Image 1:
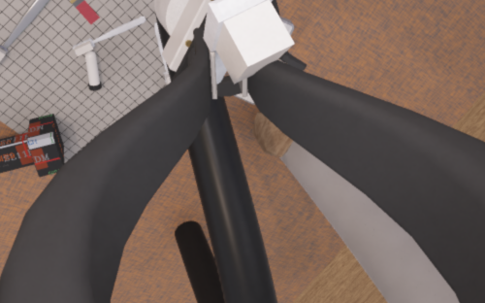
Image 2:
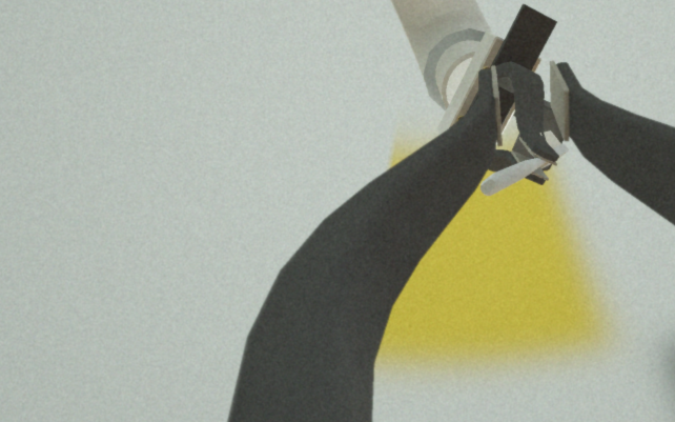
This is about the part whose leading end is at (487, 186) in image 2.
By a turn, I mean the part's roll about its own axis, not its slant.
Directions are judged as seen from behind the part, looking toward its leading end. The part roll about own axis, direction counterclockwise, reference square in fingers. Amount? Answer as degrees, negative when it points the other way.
22
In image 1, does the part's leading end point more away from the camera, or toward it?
Away
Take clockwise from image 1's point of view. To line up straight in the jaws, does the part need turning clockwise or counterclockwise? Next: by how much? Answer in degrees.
Clockwise, 22°
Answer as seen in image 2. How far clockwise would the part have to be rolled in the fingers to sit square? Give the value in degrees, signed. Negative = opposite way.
-22
